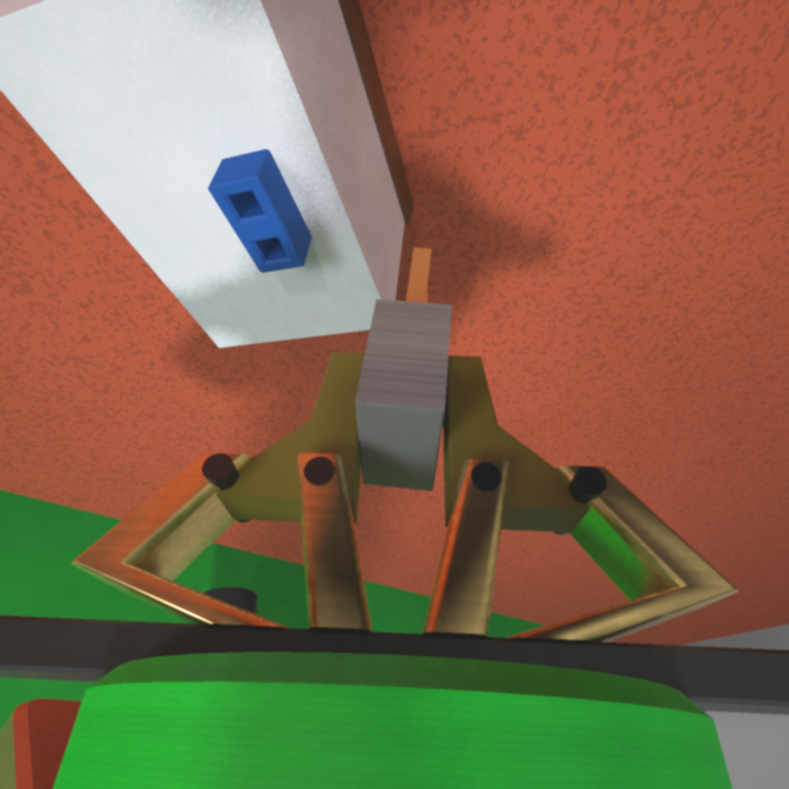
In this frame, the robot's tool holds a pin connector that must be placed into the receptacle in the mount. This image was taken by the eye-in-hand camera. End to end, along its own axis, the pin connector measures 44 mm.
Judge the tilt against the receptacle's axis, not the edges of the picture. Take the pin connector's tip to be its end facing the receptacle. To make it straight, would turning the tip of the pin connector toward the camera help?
Yes
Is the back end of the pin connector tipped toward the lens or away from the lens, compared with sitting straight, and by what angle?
Toward the lens, 3°
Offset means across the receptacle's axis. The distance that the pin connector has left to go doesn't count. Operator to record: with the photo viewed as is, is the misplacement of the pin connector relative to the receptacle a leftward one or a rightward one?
Rightward
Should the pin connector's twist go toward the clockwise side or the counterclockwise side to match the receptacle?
counterclockwise
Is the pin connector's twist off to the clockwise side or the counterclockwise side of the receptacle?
clockwise
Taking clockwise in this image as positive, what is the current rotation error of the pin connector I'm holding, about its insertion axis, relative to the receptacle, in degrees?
+15°
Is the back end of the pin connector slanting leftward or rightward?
It slants leftward.
